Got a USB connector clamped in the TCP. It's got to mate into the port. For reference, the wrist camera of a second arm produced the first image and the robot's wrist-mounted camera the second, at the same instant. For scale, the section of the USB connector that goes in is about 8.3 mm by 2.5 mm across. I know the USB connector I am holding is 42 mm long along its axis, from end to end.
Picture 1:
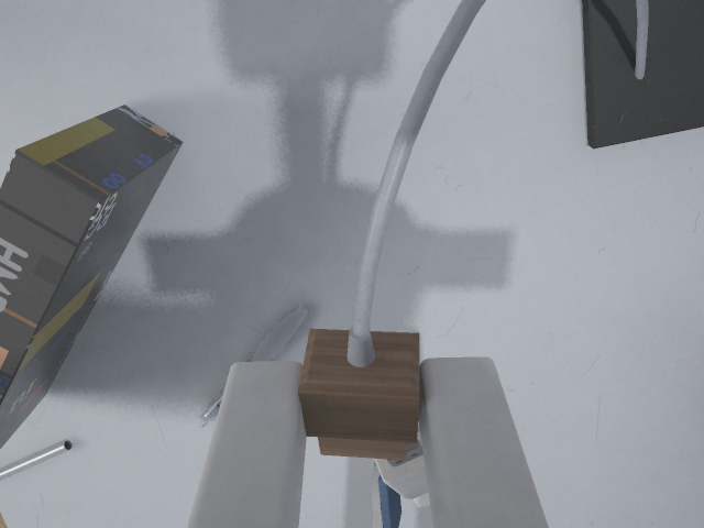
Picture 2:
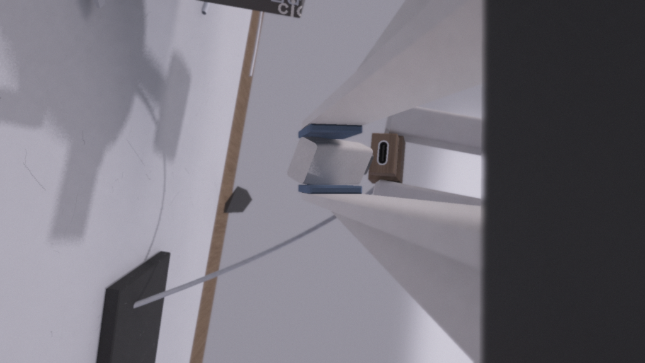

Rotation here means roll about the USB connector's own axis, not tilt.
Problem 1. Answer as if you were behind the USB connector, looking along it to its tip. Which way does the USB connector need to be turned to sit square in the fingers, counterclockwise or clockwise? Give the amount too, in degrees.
counterclockwise, 25°
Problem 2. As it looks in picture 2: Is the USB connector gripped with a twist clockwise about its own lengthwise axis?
yes
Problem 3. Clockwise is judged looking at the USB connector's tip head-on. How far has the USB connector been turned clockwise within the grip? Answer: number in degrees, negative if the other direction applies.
-25
